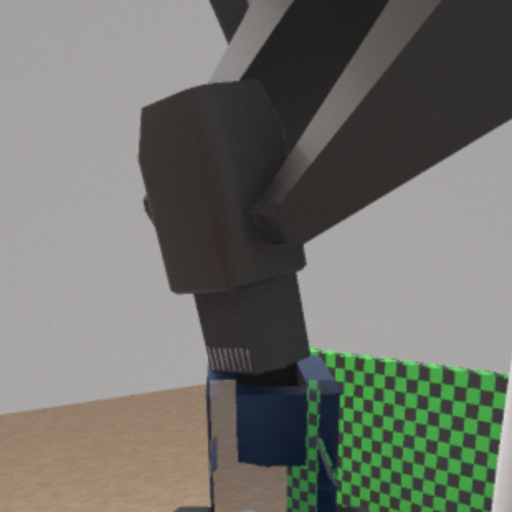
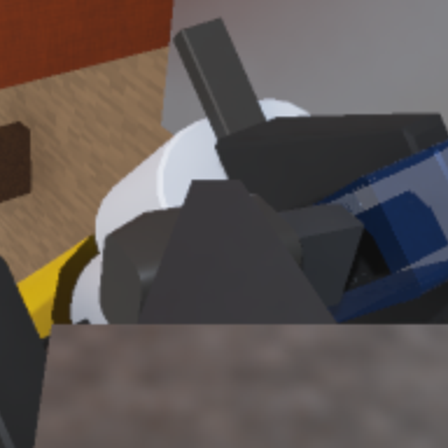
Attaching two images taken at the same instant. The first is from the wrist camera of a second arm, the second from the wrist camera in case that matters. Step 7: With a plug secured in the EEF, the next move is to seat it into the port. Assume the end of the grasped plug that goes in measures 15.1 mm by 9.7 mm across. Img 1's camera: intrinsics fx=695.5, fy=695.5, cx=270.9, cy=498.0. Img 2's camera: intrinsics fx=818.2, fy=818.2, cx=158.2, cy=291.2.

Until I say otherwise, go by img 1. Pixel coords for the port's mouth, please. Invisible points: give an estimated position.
(268, 373)

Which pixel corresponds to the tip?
(255, 364)

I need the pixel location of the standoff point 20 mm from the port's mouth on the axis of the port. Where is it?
(268, 239)

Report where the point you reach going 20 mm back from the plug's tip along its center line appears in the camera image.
(228, 231)

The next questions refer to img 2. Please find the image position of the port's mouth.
(346, 256)

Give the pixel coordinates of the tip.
(334, 248)

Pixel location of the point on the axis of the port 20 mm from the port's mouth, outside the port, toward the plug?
(248, 304)

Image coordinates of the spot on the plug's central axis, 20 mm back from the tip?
(226, 270)

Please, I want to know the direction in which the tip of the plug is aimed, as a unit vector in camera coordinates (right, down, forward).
[0.89, -0.19, 0.42]

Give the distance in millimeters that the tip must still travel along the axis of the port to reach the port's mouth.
1.5 mm

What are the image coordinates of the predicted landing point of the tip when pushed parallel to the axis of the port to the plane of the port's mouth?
(340, 244)

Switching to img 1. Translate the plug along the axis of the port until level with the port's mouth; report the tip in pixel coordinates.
(255, 373)

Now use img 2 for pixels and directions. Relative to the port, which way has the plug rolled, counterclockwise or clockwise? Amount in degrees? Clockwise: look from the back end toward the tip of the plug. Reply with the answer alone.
Counterclockwise, 40.1°

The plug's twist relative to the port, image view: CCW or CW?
CCW

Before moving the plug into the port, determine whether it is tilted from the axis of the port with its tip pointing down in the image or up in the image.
Down

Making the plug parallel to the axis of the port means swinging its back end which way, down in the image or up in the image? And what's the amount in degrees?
Down, 11.0°
